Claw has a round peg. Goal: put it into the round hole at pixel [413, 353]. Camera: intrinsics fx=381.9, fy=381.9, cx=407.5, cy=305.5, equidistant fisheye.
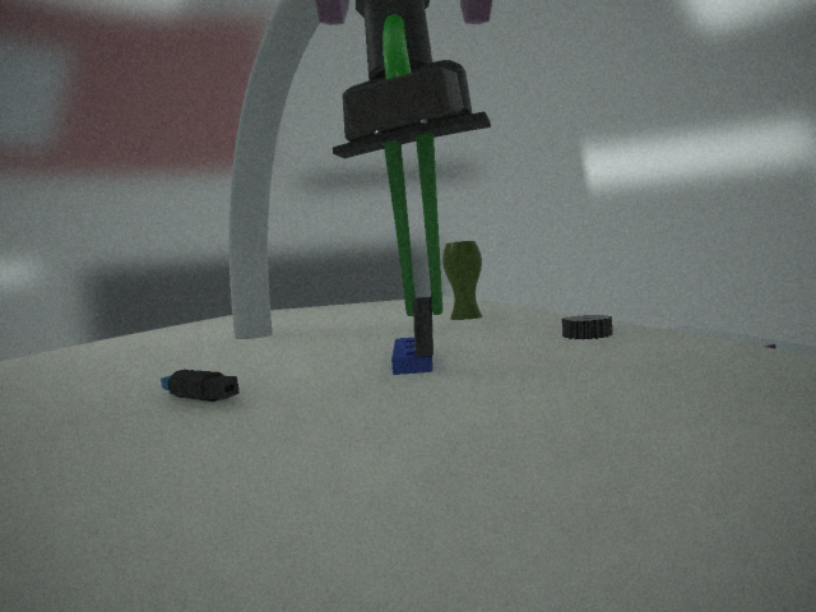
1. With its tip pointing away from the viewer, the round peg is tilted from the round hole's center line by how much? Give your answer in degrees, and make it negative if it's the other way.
-1
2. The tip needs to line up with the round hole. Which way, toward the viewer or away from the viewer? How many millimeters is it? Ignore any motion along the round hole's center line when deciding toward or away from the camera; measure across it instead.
Can't tell exactly from this view: probably between 0 mm and 21 mm away. A closer look or another angle would help.
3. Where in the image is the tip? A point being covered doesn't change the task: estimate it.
(424, 354)
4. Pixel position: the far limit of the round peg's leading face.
(424, 353)
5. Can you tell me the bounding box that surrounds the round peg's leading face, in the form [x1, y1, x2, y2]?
[414, 353, 433, 356]
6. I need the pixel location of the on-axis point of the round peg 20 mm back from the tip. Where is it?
(423, 325)
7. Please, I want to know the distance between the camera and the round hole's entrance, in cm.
27.3 cm
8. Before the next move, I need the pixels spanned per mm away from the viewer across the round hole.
0.2
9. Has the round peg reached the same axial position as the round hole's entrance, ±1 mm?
Yes
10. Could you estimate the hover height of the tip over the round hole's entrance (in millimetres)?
1
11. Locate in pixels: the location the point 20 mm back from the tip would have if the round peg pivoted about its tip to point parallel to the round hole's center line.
(422, 325)
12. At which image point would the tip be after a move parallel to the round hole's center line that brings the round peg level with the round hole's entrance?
(424, 356)
